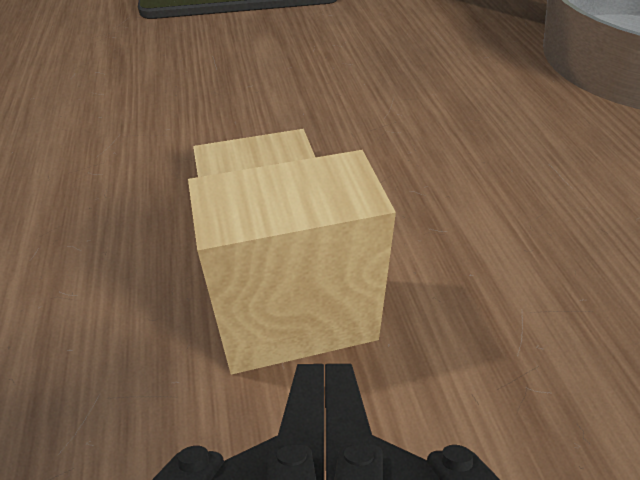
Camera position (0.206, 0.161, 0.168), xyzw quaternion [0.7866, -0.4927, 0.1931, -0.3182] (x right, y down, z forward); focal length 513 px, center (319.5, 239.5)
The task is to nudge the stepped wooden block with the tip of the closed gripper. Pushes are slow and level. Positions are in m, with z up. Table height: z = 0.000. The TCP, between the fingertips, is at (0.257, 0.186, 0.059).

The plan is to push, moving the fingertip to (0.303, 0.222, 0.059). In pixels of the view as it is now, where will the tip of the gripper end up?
(283, 216)

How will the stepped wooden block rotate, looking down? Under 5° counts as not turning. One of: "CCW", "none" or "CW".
none

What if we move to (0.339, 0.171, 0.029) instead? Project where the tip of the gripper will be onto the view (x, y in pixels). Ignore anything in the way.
(460, 256)

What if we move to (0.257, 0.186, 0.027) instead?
(325, 442)

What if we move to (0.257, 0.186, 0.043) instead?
(324, 416)
